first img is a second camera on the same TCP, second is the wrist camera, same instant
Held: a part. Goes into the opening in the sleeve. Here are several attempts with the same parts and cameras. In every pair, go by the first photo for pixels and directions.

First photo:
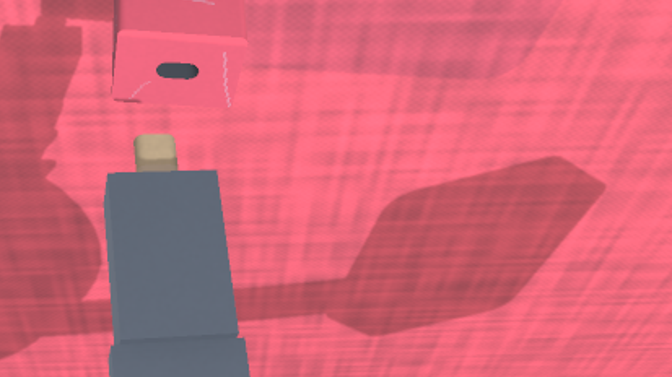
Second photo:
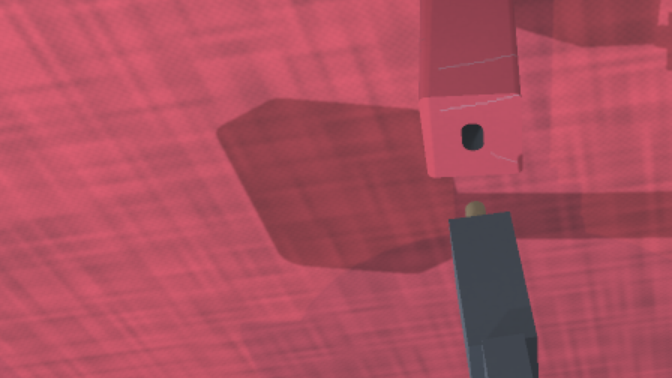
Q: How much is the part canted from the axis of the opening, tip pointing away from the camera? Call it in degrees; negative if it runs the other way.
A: -7

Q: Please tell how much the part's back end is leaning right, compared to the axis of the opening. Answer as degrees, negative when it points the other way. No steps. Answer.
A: 5

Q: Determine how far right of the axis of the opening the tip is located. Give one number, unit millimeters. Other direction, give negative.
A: -3

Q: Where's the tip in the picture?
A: (154, 139)

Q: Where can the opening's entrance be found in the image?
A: (177, 70)

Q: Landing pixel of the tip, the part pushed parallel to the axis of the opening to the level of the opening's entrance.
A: (153, 68)

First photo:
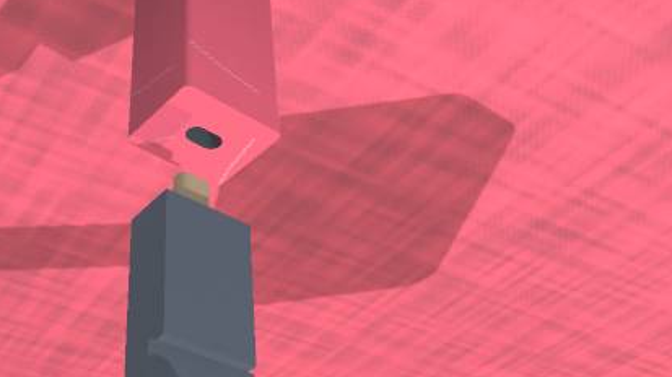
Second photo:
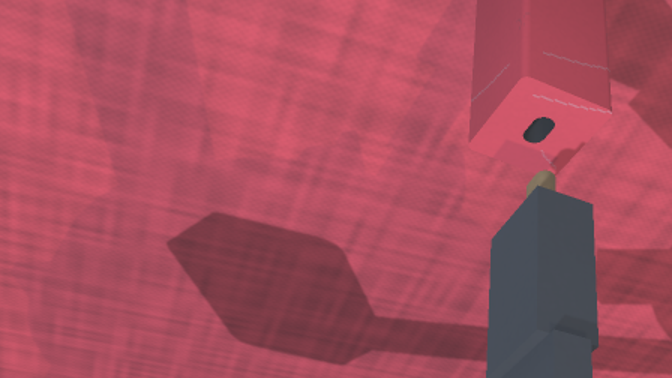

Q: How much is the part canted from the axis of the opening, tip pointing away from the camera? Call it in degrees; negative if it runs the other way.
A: 0

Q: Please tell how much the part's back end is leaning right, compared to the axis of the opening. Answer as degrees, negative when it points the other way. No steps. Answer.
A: 0

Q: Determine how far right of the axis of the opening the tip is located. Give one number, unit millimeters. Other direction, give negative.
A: -2

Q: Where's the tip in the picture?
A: (191, 181)

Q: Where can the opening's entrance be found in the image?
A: (203, 138)

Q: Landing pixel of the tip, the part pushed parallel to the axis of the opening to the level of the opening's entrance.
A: (191, 138)

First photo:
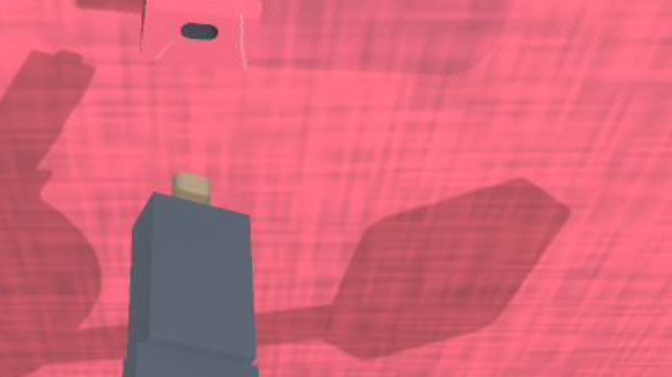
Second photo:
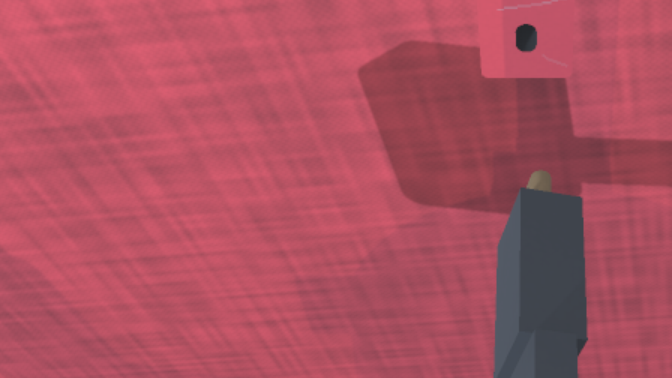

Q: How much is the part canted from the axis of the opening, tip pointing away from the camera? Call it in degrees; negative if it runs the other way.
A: 0

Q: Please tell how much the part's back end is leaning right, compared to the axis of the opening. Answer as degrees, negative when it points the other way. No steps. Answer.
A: 0

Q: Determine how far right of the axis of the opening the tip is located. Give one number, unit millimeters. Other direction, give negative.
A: -1

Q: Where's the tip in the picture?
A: (190, 179)

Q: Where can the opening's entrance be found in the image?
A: (199, 31)

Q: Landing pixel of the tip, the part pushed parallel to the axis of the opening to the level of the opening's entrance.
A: (190, 39)
